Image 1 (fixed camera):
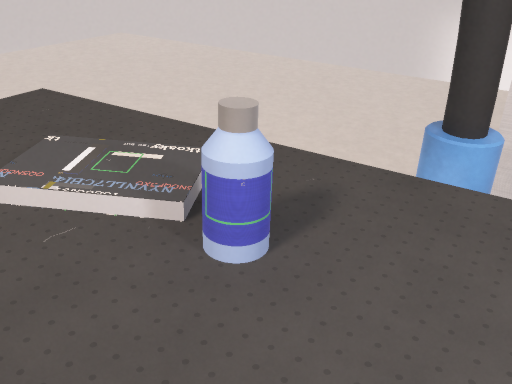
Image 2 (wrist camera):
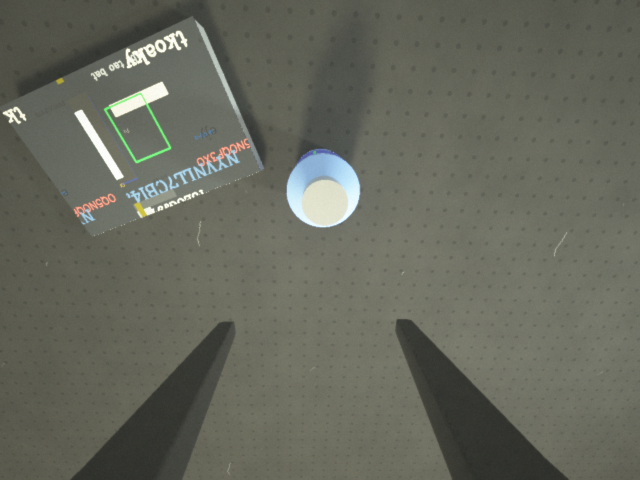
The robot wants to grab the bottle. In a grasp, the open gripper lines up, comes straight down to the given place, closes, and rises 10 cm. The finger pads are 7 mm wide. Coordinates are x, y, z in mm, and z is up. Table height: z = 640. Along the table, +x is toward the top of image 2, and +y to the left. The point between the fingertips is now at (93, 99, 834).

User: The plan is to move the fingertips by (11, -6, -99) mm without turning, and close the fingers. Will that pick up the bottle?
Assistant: No

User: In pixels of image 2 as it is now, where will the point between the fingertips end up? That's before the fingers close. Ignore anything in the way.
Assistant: (323, 218)

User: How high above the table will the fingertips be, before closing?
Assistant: 95 mm

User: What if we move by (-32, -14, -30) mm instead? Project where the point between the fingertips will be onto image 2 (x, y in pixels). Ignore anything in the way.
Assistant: (343, 339)

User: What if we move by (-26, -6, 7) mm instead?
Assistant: (333, 396)

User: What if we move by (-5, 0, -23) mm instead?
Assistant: (315, 302)

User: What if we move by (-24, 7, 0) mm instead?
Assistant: (299, 376)

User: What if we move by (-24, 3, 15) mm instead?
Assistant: (307, 413)

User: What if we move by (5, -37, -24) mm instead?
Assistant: (398, 280)

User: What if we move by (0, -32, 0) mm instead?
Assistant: (404, 325)

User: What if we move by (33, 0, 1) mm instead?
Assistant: (315, 242)
